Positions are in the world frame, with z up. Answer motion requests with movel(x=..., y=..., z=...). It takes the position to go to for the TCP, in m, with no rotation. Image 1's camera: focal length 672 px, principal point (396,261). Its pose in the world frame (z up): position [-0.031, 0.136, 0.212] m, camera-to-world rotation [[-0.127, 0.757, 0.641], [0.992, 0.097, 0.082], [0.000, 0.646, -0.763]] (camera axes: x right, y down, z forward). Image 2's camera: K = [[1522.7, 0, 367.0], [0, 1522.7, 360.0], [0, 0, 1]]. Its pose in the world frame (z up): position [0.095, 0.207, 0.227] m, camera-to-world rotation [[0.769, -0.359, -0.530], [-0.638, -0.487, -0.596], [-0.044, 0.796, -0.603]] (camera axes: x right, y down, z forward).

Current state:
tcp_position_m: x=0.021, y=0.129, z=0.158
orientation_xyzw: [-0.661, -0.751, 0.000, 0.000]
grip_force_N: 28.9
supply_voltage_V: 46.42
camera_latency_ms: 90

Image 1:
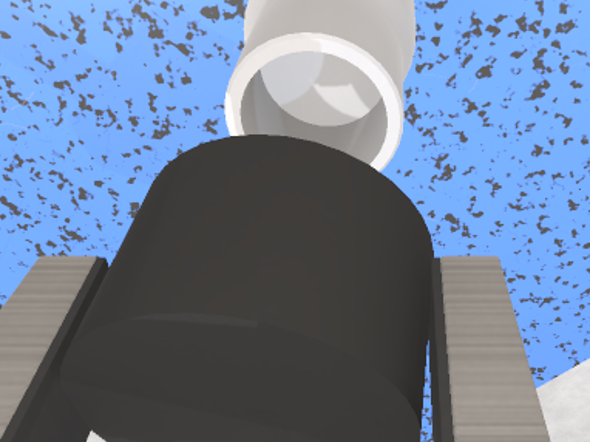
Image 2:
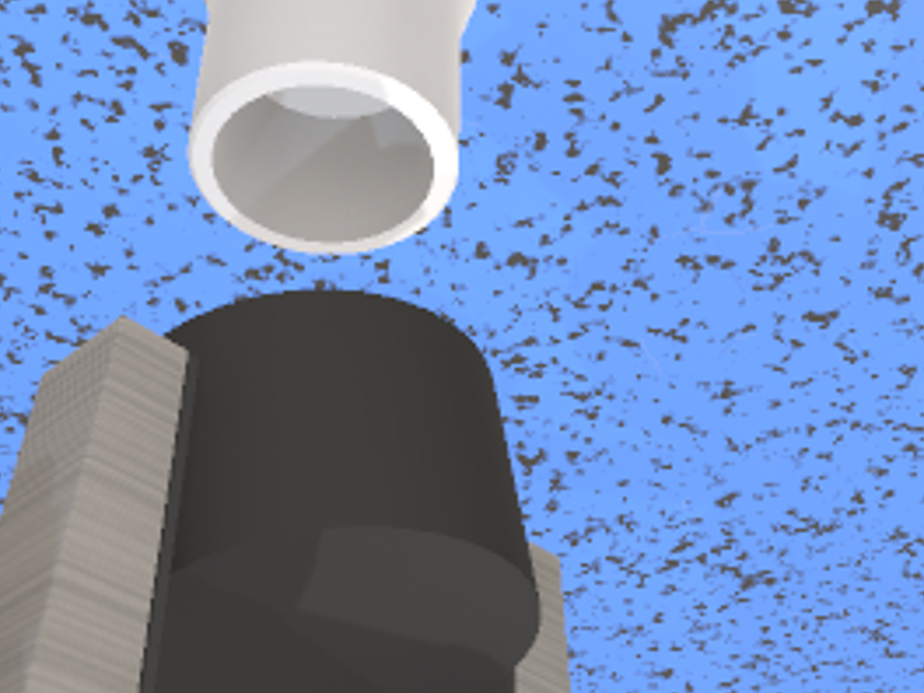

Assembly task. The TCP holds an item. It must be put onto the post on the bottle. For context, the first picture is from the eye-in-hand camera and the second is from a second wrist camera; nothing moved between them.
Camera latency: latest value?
90 ms
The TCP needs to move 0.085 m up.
movel(x=0.021, y=0.129, z=0.243)
